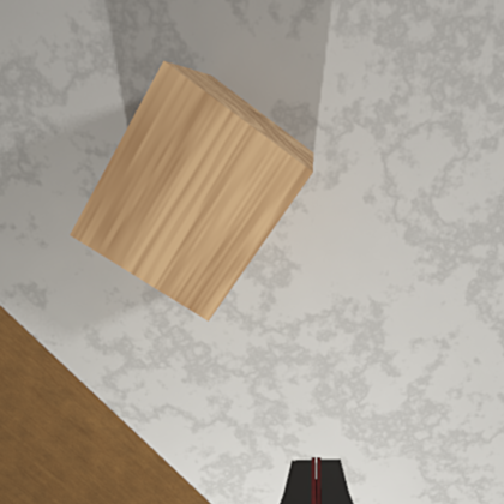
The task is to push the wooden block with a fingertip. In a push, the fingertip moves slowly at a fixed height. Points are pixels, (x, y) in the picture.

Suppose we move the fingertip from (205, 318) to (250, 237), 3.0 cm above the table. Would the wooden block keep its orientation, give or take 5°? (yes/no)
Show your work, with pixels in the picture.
In the picture, it goes mostly up.
The center of mass is at (209, 187). Projected to the push's height, it's at (214, 184).
The push's line passes right of the center of mass.
Pushing up, right of the center of mass, turns it counterclockwise.
Answer: no
